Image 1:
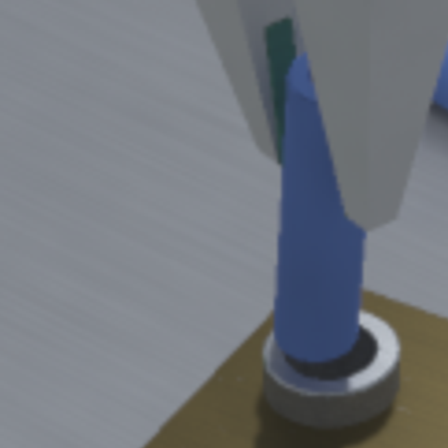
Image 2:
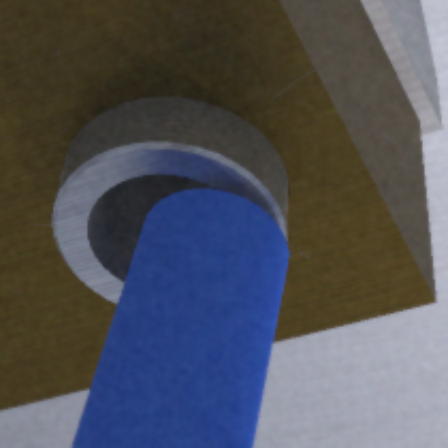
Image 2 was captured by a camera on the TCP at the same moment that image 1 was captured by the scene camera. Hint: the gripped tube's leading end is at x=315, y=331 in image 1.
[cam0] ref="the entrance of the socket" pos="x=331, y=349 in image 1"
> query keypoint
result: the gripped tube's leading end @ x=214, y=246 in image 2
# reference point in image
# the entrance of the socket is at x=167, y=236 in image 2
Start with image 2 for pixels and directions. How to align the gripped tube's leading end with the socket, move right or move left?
left

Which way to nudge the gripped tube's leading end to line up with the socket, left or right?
left

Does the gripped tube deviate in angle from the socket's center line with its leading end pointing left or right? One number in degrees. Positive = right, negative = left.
6.3
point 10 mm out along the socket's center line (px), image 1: x=330, y=295
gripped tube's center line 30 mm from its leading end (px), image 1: x=325, y=178
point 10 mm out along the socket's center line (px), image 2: x=155, y=327
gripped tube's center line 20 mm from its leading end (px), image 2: x=164, y=441
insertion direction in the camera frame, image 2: [0.13, -0.52, 0.84]
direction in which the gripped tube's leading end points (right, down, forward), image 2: [0.24, -0.51, 0.83]
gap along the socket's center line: 0.8 mm
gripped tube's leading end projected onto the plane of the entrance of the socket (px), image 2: x=215, y=239
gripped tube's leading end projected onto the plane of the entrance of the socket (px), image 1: x=315, y=335
